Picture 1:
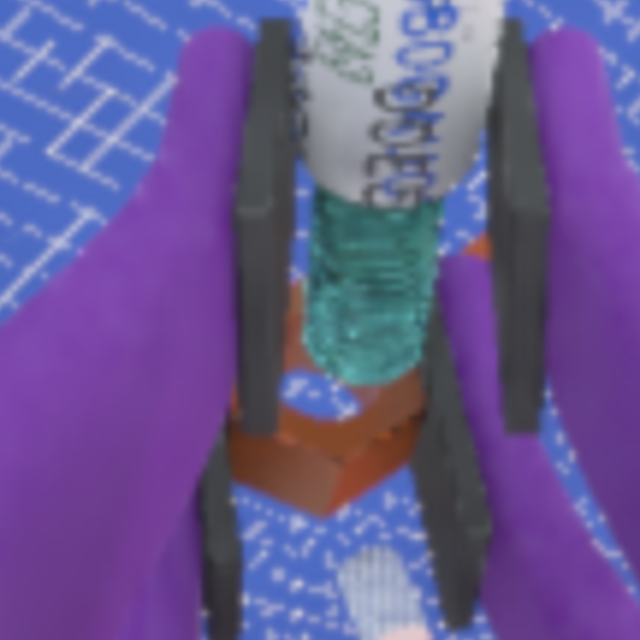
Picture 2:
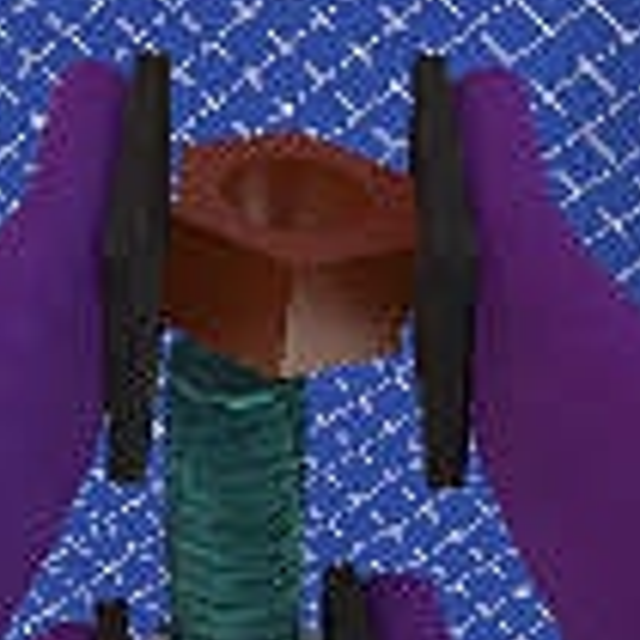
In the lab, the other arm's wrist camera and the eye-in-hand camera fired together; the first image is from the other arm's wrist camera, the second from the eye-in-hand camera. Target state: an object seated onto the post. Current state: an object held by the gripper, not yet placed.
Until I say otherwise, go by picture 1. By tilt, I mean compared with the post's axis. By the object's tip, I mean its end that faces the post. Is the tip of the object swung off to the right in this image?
Yes.
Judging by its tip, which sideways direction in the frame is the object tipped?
Right
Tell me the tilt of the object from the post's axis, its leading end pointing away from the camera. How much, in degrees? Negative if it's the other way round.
2
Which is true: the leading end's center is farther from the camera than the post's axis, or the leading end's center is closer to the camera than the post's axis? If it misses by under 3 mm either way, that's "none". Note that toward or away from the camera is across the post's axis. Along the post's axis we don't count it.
none
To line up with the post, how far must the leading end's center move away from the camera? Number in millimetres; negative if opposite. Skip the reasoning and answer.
0
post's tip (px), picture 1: (363, 335)
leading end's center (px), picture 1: (324, 364)
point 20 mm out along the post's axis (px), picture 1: (349, 467)
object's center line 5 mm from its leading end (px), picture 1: (313, 399)
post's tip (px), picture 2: (235, 356)
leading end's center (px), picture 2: (279, 304)
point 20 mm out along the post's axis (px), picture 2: (235, 89)
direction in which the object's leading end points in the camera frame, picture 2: [-0.13, 0.92, 0.37]
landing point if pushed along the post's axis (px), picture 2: (278, 354)
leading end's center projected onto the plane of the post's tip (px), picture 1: (326, 336)
